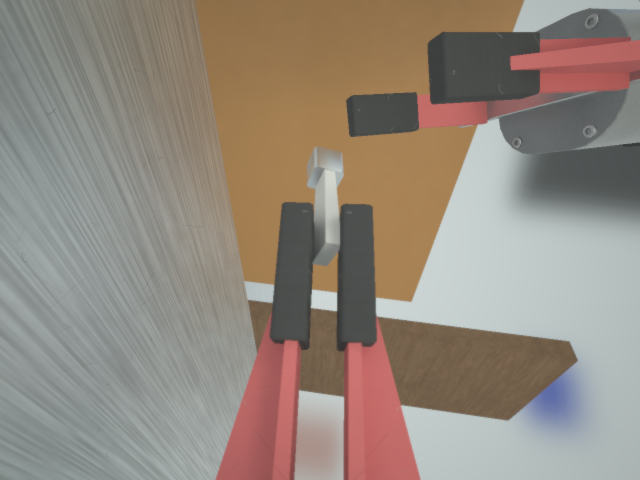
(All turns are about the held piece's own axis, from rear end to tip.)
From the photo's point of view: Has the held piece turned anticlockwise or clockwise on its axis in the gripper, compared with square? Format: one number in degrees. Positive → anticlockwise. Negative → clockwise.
-18.8
